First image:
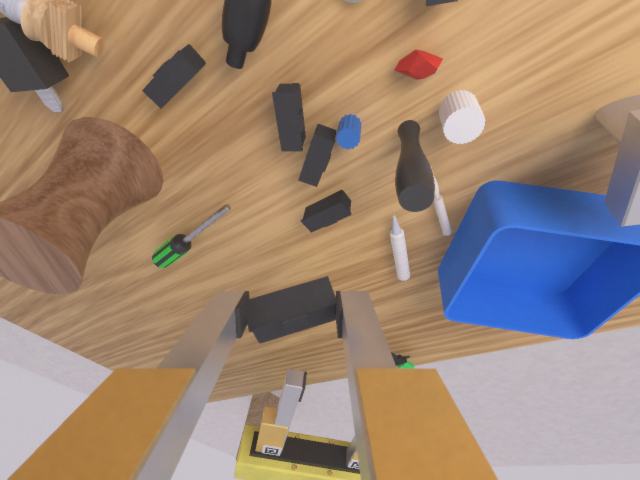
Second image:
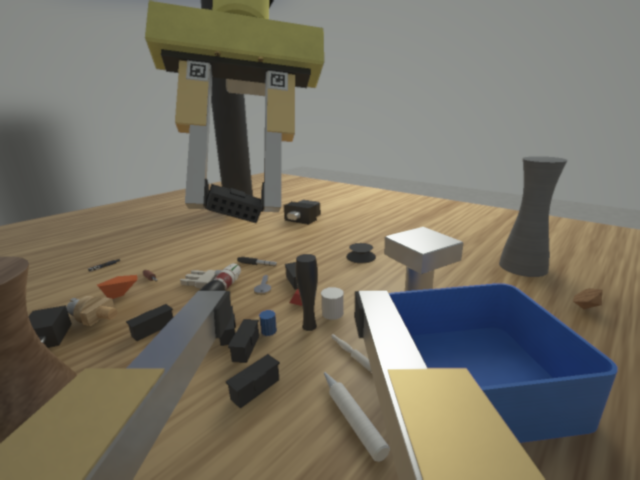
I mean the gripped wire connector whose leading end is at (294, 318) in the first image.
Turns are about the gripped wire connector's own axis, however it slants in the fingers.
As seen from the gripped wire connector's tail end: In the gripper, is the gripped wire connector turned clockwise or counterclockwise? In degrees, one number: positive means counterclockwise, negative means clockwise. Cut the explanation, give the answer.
17
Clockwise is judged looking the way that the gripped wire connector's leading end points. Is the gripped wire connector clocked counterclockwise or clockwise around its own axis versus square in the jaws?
counterclockwise
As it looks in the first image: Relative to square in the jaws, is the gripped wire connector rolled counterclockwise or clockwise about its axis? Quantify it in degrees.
17° counterclockwise
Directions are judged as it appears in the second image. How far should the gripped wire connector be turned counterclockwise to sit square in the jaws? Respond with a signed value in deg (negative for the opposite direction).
17
